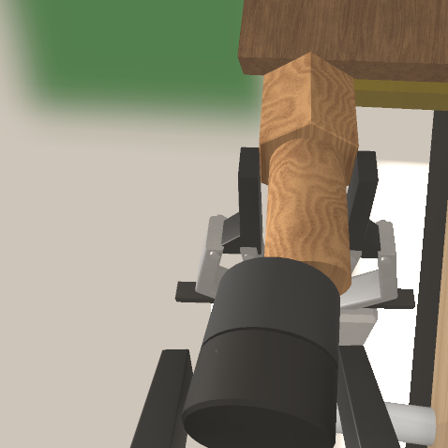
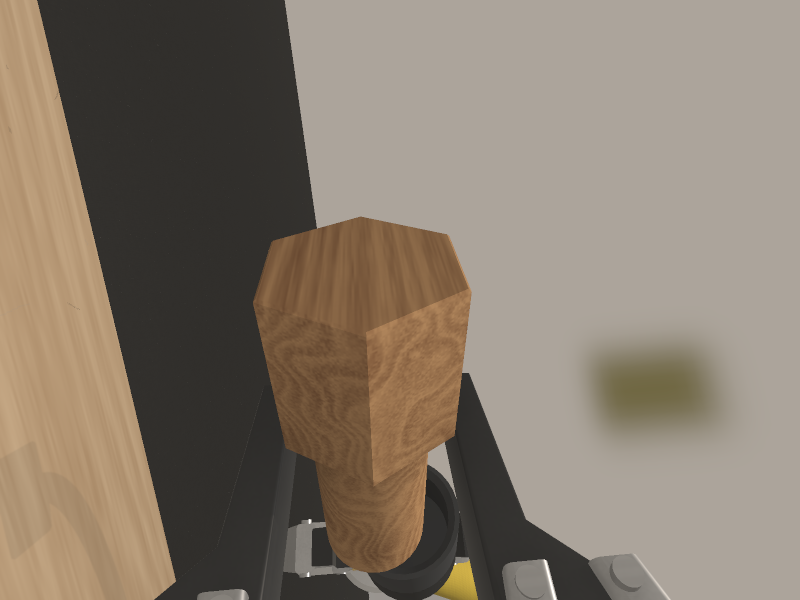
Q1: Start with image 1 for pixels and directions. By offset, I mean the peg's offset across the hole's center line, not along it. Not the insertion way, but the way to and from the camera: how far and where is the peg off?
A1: 4 mm too far from the camera

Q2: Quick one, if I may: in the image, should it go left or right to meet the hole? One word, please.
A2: left

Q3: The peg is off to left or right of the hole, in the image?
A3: Right

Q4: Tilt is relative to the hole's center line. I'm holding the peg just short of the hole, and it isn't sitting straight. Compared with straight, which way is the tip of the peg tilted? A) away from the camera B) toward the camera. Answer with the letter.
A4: A

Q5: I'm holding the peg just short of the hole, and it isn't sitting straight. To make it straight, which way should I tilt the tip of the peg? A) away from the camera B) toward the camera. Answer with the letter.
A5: B

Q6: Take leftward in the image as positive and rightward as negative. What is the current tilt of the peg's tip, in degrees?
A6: -5.9°

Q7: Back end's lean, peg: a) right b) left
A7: b
